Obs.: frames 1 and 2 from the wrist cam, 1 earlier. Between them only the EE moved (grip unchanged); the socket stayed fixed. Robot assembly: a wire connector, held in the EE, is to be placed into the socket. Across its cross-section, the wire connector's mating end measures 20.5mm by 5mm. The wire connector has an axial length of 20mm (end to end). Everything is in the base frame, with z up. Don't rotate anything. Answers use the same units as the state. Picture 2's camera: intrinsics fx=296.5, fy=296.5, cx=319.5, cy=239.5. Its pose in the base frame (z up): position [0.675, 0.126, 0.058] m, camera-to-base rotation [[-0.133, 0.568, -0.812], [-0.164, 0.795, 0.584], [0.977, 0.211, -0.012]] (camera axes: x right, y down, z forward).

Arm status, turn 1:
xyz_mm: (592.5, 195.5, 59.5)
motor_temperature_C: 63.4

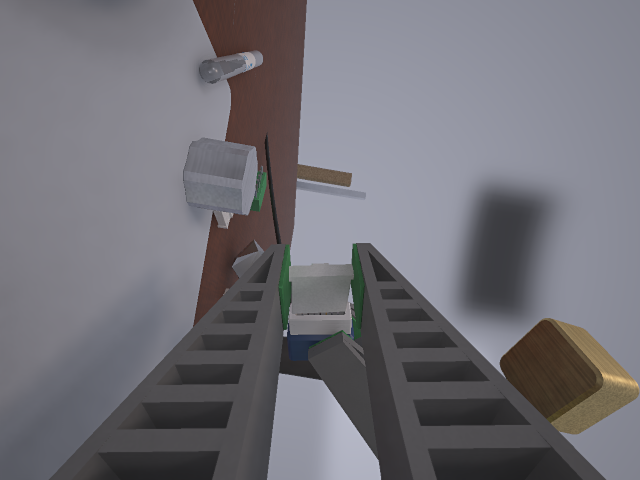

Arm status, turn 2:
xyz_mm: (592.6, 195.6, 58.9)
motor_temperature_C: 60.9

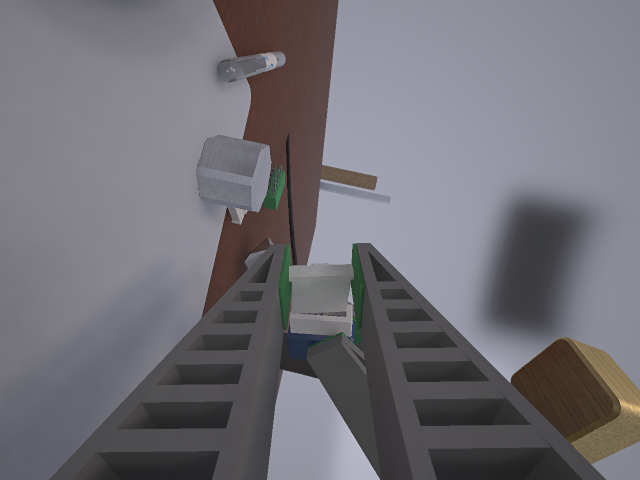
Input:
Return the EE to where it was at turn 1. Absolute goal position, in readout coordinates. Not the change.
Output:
(592.5, 195.5, 59.5)
